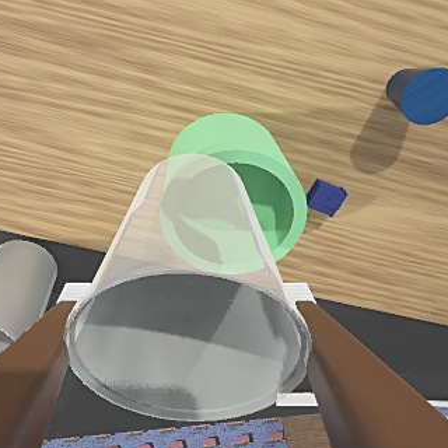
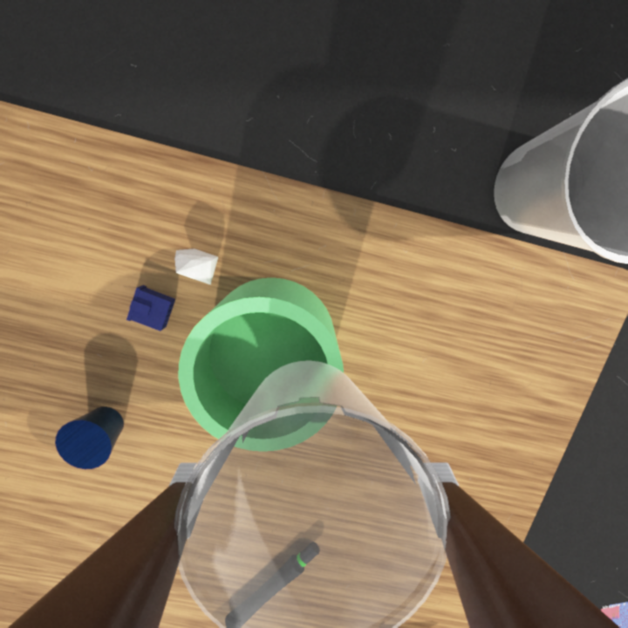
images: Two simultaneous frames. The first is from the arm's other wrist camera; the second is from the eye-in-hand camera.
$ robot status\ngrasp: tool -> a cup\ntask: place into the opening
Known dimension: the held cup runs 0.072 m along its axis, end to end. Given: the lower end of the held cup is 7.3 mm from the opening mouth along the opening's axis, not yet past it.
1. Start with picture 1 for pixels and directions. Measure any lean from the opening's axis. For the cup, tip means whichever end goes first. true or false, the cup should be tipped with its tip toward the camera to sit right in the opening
false
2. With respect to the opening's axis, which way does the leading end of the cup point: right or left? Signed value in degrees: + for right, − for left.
2
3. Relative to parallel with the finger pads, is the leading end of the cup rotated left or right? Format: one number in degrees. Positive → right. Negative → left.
2
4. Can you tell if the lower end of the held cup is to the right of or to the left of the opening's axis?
Left
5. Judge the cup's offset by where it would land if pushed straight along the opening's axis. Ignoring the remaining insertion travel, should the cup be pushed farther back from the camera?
Yes.
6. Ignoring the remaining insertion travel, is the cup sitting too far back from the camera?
No.
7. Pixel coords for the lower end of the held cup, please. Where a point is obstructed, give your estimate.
(192, 199)
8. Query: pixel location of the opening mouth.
(232, 217)
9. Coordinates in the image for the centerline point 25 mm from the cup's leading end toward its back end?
(191, 237)
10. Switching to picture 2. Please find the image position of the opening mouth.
(261, 378)
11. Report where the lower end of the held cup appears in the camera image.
(307, 415)
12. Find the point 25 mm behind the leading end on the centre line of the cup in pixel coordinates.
(308, 443)
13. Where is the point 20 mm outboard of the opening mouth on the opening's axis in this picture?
(255, 398)
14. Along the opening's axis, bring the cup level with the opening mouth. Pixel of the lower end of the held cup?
(307, 407)
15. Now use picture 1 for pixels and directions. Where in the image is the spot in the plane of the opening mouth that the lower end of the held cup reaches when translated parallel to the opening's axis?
(192, 191)
